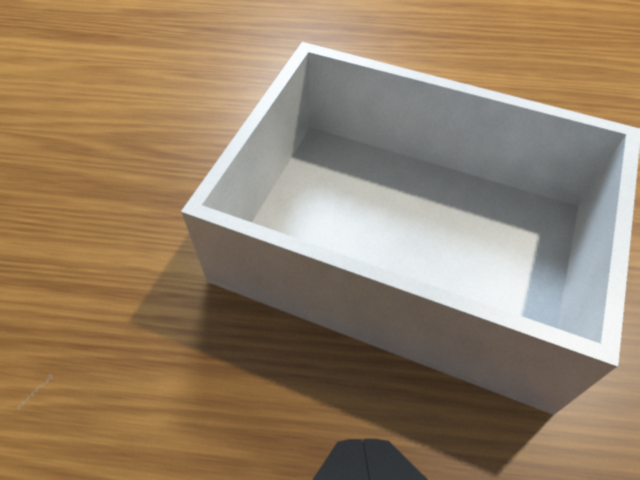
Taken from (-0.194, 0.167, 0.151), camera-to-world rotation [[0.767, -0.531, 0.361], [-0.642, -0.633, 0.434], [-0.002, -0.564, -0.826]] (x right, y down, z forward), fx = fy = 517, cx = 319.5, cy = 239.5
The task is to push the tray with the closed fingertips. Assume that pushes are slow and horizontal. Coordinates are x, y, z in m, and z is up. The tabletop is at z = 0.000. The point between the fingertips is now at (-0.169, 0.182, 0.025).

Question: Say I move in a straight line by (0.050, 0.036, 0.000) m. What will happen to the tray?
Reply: It slides along with almost no turn.

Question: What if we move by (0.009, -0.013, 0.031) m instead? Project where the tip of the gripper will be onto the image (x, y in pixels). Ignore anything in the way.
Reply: (460, 431)

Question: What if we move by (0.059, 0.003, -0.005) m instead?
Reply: (507, 301)

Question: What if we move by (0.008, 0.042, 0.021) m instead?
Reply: (274, 261)

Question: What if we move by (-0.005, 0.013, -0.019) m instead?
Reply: (310, 435)
